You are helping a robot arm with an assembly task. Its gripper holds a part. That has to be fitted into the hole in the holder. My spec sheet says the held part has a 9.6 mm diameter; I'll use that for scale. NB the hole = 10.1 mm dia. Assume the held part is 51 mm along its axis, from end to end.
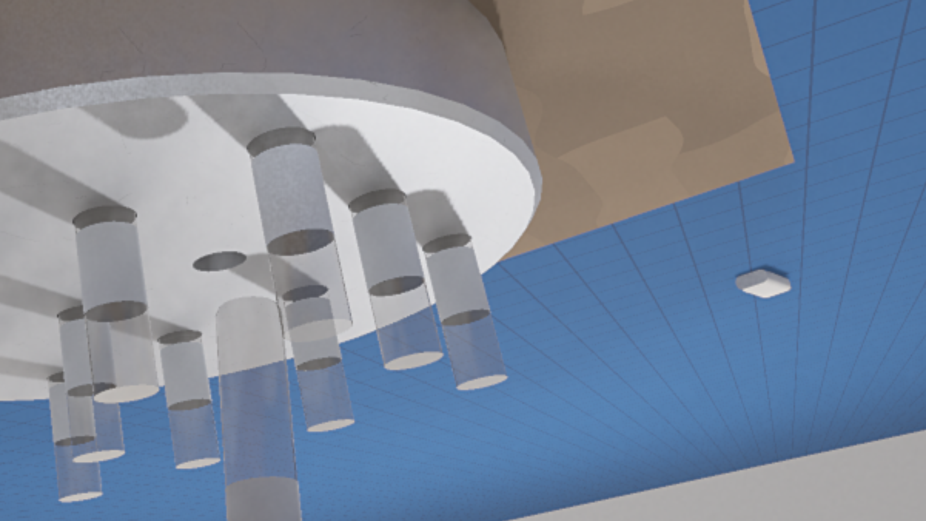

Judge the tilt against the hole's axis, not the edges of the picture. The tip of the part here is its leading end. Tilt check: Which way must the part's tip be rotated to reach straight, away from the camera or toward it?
The tip must be rotated 7° toward the camera.
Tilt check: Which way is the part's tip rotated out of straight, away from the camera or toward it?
The tip is rotated 7° away from the camera.
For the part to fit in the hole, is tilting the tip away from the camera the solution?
No
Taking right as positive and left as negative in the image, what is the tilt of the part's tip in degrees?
5°
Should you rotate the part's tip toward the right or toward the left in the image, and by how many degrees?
Toward the left, 5°
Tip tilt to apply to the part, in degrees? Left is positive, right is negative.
+5°
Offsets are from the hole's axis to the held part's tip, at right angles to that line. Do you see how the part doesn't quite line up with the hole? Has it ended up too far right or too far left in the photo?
It's ended up too far right.
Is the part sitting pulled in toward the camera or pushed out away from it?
Pulled in toward the camera, 36.1 mm.
